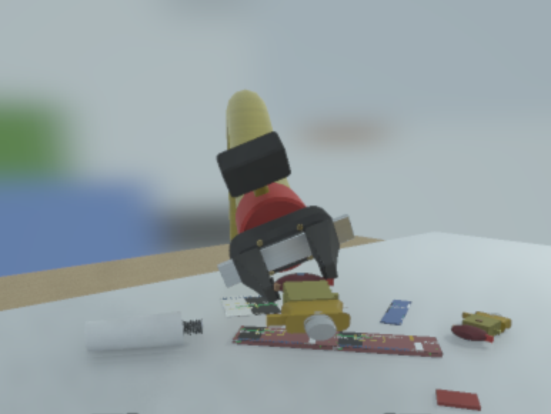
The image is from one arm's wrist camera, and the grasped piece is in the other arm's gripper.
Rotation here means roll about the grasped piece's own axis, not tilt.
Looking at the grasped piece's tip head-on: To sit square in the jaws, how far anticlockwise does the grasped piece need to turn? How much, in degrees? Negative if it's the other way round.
20
